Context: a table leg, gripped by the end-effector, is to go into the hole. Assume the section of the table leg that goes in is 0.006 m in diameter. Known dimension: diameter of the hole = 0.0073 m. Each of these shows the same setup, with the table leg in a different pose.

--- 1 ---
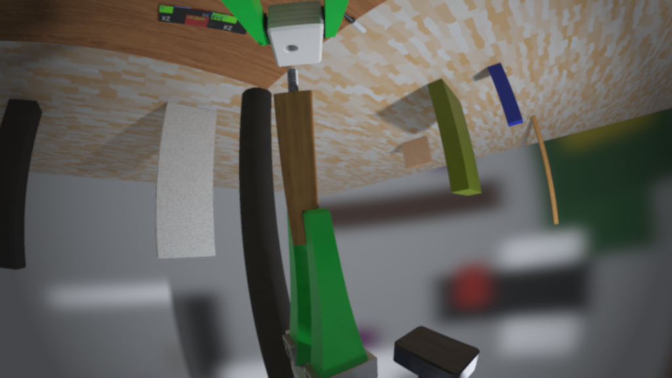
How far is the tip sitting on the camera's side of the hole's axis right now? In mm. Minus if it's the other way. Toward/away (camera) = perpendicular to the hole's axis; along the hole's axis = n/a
0.0
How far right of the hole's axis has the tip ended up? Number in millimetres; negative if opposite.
0.0
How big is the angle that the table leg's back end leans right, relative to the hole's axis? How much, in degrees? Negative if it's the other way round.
0
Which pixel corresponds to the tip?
(292, 70)

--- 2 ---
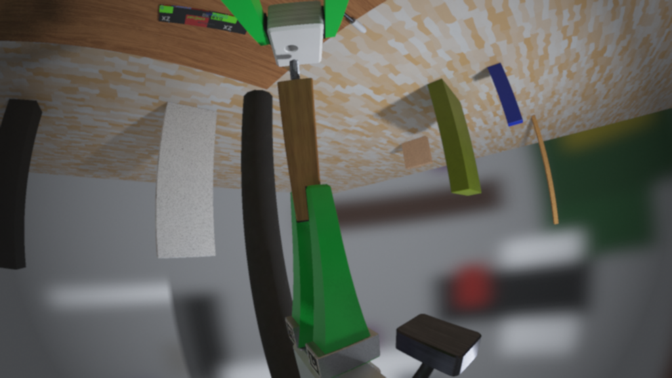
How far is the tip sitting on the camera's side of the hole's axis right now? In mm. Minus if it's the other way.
-8.9
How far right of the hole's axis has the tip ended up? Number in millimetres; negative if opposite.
1.3
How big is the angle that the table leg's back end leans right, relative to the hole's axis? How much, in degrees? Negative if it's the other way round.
1
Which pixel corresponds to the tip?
(293, 61)

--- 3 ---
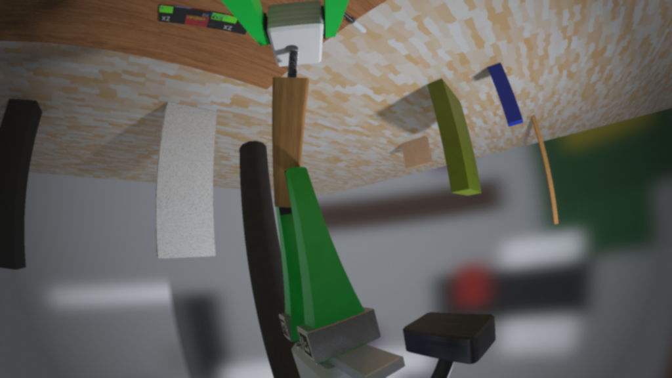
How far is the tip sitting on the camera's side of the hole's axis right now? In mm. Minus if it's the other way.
-0.6
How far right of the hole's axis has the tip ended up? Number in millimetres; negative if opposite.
1.8
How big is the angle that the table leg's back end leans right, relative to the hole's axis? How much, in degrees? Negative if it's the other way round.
-8
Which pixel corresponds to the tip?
(294, 50)

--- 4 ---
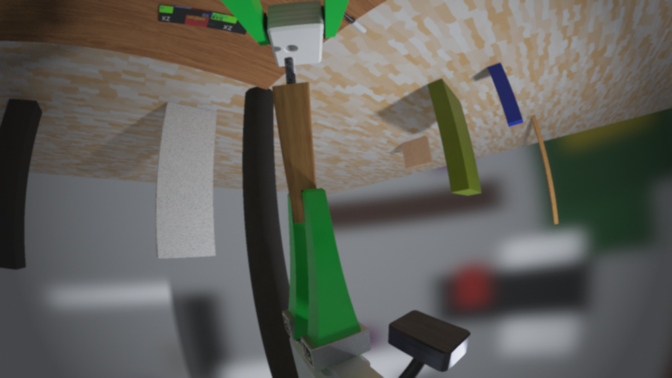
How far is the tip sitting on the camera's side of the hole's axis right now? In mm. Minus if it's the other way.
1.0
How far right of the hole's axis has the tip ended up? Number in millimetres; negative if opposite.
-1.4
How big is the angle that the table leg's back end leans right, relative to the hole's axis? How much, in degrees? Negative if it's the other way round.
2
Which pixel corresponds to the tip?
(289, 58)

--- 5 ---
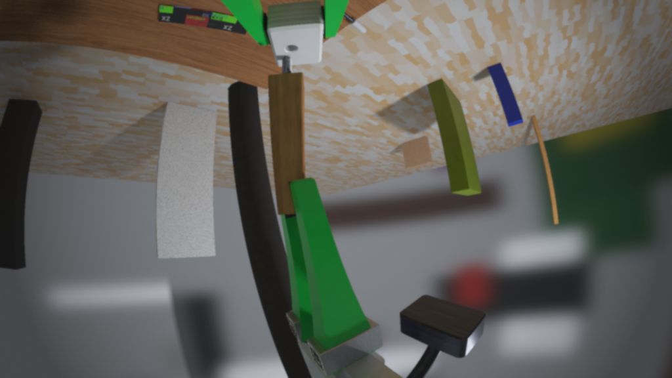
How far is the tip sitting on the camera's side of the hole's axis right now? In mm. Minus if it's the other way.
-9.8
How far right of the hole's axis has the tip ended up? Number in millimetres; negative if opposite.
-2.8
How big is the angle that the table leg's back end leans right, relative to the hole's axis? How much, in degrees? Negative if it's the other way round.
-2
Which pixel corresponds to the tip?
(286, 57)

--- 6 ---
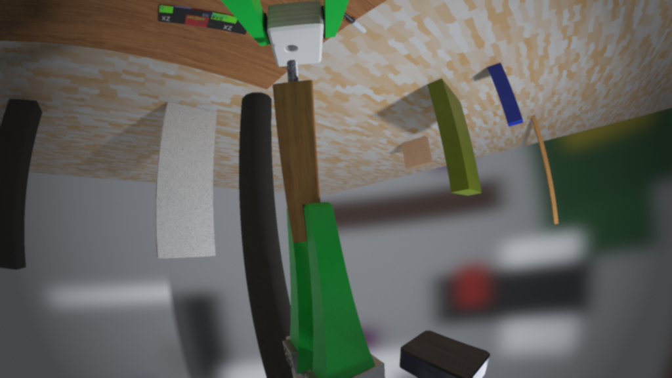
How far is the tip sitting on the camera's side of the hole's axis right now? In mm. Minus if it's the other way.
4.6
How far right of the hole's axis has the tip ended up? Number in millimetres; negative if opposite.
0.2
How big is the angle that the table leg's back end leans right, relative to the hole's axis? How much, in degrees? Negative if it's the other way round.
0
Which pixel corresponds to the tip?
(292, 62)

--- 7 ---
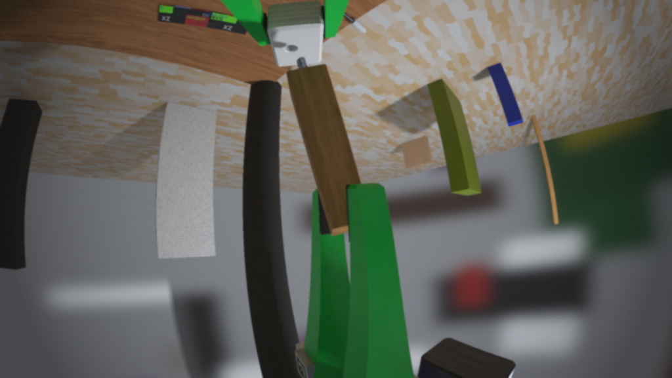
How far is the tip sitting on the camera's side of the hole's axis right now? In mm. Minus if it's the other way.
3.8
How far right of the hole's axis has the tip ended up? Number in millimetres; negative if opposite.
5.6
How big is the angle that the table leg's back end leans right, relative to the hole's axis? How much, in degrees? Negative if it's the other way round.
7
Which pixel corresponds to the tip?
(301, 60)

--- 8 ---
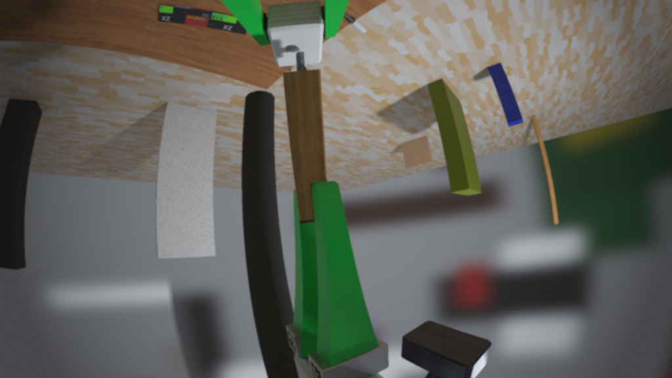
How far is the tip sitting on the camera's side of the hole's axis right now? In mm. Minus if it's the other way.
-1.5
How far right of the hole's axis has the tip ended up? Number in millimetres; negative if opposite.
5.5
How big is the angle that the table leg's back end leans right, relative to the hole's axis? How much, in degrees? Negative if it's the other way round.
0
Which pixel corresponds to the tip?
(300, 53)
